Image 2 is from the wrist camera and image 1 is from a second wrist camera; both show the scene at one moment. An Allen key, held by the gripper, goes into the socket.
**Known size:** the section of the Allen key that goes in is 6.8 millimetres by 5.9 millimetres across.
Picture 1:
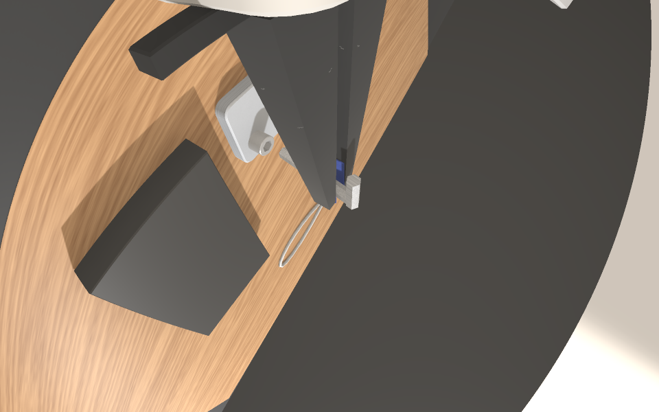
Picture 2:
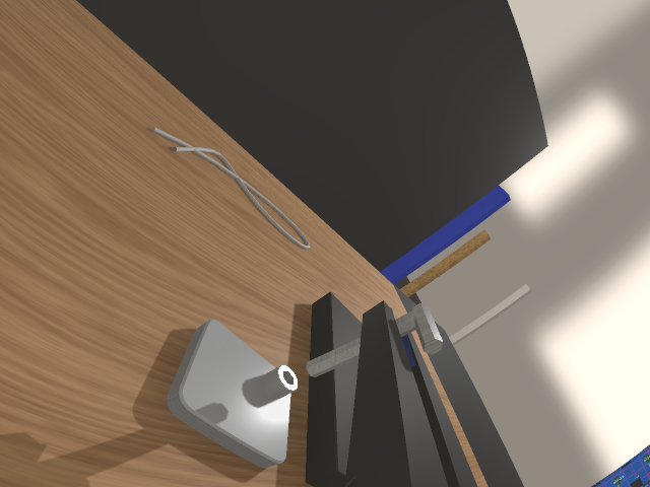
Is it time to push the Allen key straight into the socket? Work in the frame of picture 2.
No. Swing the Allen key's back end 5° up in the image and 4° towards the camera, pivoting on its leading end. Move the Allen key 1.5 mm up in the image and 2.1 mm away from the camera. Then guide it straight in.
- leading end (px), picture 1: [282, 151]
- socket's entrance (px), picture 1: [267, 146]
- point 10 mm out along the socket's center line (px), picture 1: [281, 153]
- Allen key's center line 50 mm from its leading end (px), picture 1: [357, 203]
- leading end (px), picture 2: [309, 370]
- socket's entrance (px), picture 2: [288, 377]
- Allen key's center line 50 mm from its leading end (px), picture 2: [428, 312]
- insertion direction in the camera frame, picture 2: [-0.78, 0.58, 0.25]
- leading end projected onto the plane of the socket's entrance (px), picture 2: [287, 382]
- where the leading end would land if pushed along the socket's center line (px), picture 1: [266, 143]
